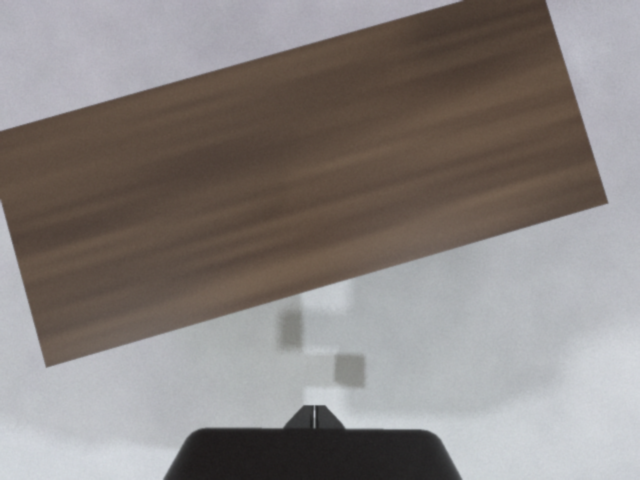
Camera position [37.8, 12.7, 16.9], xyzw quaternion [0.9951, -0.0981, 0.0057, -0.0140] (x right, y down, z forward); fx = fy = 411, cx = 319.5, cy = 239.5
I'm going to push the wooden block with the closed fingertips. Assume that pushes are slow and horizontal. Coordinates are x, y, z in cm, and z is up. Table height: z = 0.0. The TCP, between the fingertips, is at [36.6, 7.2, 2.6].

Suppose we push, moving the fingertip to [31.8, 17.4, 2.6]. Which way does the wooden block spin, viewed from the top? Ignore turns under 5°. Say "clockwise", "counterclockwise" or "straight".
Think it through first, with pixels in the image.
The push goes from [314, 418] to [121, 154].
In the image, it goes mostly up.
The center of mass is at [302, 192]. Projected to the push's height, it's at [303, 196].
The push's line passes left of the center of mass.
Pushing up, left of the center of mass, turns it clockwise.
Answer: clockwise
